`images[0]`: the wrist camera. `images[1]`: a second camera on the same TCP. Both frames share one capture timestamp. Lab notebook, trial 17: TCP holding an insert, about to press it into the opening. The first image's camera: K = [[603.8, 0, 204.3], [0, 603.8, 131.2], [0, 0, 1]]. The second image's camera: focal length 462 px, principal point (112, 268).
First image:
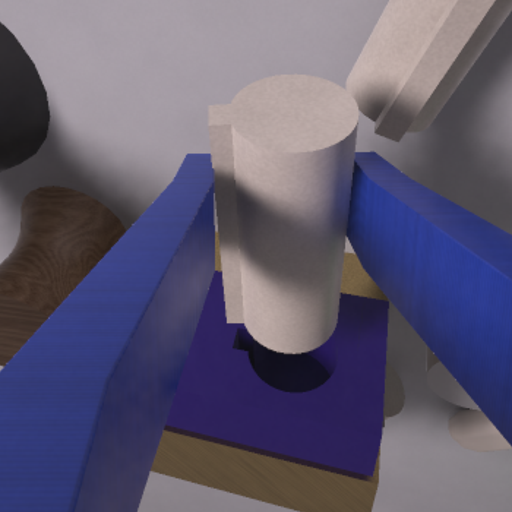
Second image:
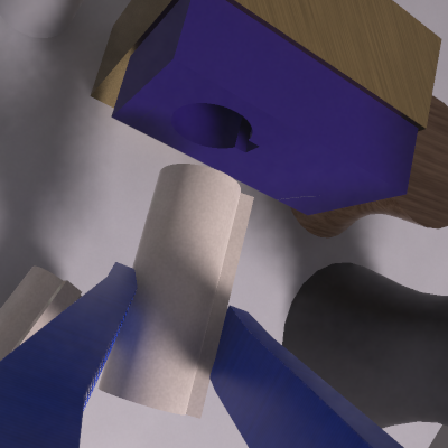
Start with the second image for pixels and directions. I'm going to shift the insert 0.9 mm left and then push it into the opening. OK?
Not yet. Turn the insert 15 deg clockwise, as seen from its tail end. Then make that move, and push it straight in.
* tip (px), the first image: (289, 310)
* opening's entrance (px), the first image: (292, 349)
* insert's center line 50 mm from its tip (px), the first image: (292, 162)
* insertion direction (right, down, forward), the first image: [0.08, 0.77, 0.63]
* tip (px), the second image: (199, 183)
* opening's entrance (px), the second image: (210, 127)
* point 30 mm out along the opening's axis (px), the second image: (185, 221)
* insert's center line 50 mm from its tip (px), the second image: (154, 352)
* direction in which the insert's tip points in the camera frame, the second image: [0.28, -0.94, 0.18]
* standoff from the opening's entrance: 17.7 mm
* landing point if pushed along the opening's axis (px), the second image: (213, 128)
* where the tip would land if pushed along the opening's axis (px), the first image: (288, 348)
